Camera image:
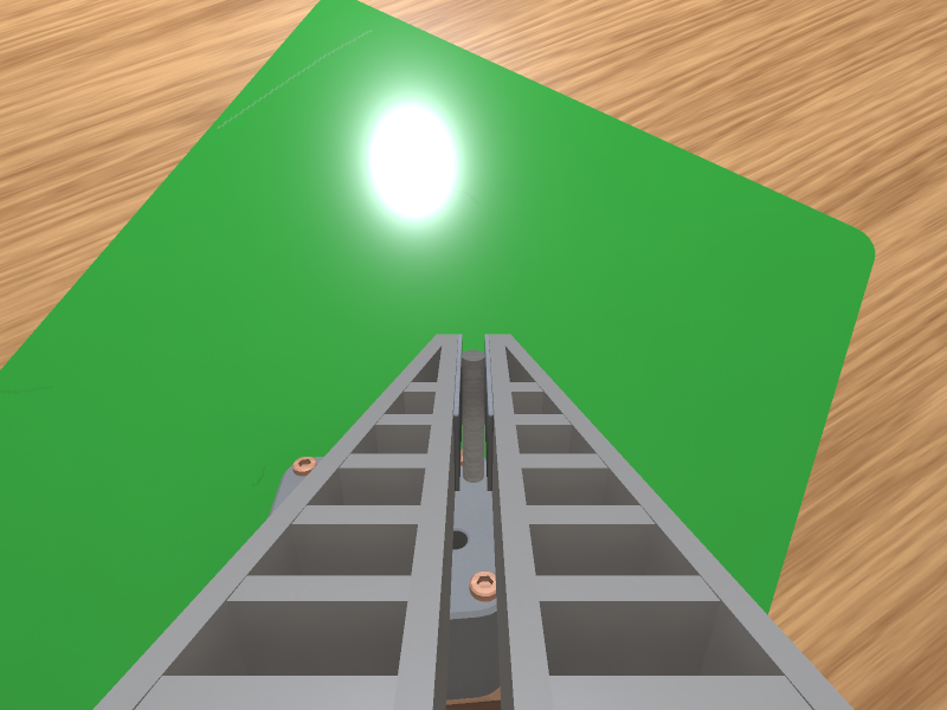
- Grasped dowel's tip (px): (473, 475)
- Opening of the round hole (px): (454, 538)
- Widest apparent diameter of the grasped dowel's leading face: 21 px
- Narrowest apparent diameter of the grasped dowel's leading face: 14 px
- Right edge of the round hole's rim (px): (467, 538)
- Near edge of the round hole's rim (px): (454, 548)
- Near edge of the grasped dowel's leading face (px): (473, 482)
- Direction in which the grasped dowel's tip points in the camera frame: [0.00, 0.90, 0.44]
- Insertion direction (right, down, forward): [0.00, 0.90, 0.44]
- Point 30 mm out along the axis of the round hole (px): (452, 420)
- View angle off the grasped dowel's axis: 51°
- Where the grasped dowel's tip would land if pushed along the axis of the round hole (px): (473, 508)

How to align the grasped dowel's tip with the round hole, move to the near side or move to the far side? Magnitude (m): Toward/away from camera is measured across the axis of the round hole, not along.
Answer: Near side, 0.009 m

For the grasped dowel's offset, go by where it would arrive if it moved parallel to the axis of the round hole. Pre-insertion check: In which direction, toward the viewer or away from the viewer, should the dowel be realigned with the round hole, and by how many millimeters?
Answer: Toward the viewer, 9 mm

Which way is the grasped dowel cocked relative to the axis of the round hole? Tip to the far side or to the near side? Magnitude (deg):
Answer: 0°
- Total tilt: 0°
